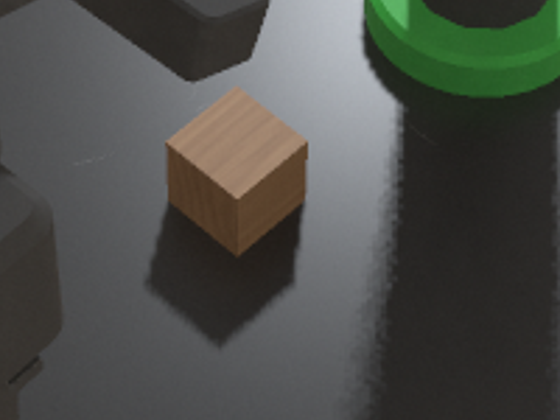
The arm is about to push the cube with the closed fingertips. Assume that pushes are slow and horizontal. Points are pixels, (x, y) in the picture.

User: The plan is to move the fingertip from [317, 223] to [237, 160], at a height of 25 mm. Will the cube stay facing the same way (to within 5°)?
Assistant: Yes
